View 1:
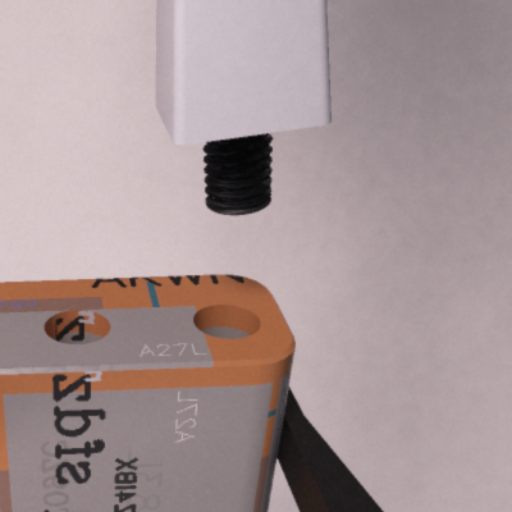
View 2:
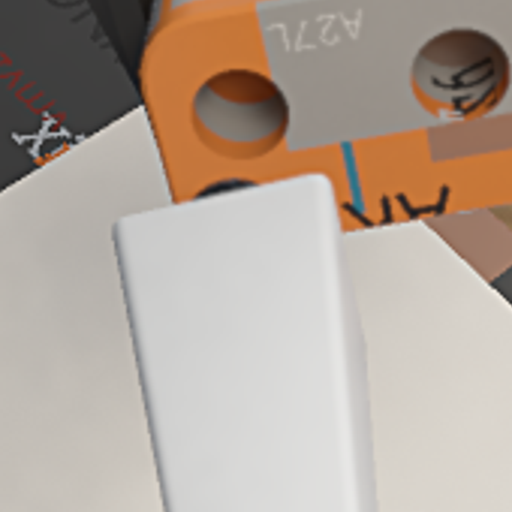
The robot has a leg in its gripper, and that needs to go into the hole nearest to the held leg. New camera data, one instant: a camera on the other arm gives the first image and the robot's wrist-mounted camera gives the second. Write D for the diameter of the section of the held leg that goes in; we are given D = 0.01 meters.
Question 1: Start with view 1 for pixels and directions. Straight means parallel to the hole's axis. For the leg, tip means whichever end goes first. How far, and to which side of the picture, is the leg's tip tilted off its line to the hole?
6° to the right
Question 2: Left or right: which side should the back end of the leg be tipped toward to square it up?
Right
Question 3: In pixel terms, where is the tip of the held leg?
(238, 203)
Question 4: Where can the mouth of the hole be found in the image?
(226, 321)
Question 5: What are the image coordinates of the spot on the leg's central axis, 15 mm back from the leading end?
(236, 102)
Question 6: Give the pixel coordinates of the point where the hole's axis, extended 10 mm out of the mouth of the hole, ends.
(232, 265)
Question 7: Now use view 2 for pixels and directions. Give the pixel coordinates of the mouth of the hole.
(240, 115)
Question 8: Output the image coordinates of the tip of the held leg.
(233, 219)
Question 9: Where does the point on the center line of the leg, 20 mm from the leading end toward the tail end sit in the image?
(247, 325)
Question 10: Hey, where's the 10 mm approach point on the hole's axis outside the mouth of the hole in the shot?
(236, 158)
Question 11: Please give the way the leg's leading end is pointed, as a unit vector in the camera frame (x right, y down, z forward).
[-0.10, -0.62, 0.78]
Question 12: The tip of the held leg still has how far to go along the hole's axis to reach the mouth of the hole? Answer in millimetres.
20 mm
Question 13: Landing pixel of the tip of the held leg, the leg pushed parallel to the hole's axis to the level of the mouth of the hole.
(241, 130)
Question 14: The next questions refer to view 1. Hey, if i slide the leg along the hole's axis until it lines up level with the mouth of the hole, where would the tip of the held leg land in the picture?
(226, 315)
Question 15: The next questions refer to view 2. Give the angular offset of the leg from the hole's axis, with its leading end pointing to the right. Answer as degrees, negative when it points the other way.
-6
